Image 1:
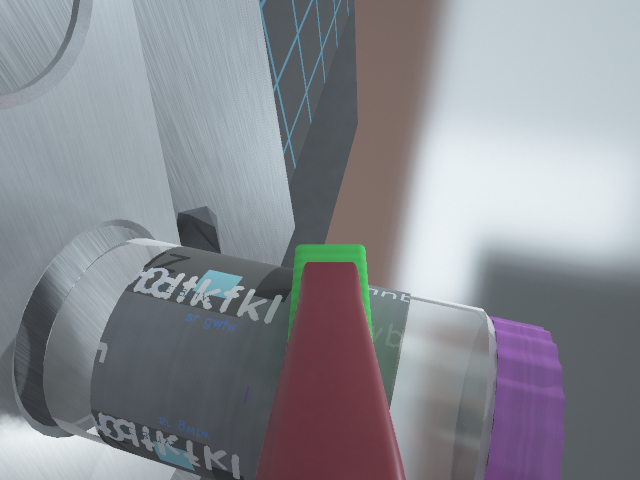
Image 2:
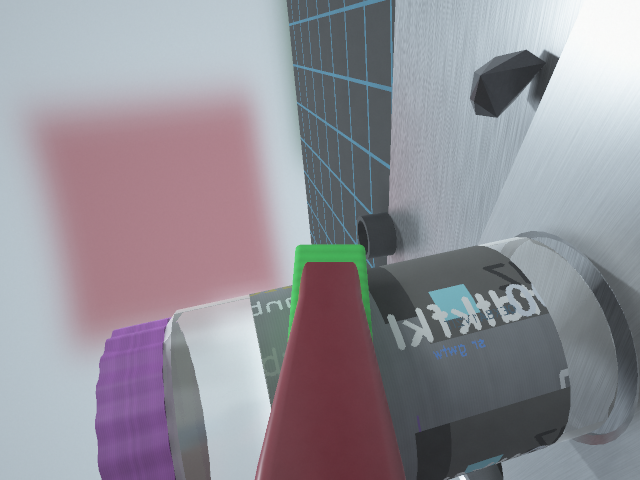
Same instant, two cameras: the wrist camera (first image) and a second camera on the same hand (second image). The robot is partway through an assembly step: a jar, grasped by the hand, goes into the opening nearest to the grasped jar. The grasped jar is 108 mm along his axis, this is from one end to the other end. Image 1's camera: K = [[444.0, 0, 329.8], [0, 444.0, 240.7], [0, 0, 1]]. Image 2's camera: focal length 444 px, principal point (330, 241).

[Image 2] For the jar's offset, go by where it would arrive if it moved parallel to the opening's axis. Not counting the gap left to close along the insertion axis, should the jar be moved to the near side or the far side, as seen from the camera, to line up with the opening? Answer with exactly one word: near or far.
far
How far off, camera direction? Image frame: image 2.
2 mm too close to the camera.
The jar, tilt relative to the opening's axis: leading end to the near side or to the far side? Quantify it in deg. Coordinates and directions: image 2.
1 deg to the far side
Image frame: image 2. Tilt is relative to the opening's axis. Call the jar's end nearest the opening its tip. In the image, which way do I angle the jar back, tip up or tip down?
Tip down
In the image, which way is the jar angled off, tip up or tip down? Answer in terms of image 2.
Tip up
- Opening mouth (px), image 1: (107, 324)
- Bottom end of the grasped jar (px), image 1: (119, 331)
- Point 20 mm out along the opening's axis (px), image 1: (172, 339)
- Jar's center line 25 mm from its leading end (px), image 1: (200, 352)
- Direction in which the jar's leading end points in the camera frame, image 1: [-0.96, -0.18, 0.21]
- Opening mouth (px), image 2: (548, 333)
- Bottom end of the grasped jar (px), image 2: (541, 330)
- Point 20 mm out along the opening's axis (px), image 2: (484, 348)
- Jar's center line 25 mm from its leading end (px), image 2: (460, 352)
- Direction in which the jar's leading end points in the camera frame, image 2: [0.96, -0.19, 0.20]
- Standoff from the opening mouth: 3 mm
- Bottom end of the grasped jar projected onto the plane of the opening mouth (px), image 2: (550, 328)
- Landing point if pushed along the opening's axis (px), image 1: (110, 329)
